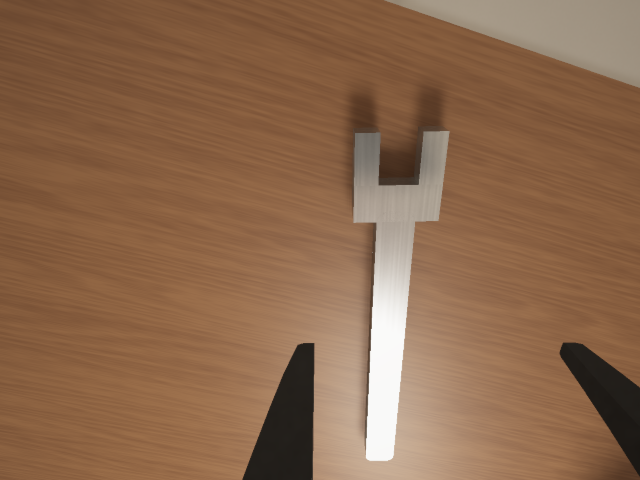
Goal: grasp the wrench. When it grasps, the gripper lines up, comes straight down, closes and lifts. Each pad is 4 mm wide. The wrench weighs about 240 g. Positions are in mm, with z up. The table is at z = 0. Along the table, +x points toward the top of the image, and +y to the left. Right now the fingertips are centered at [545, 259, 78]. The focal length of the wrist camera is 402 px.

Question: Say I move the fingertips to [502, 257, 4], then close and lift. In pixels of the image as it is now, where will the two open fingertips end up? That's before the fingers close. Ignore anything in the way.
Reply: [320, 310] and [455, 309]

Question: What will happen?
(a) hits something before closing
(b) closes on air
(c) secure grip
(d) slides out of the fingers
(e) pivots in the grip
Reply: c
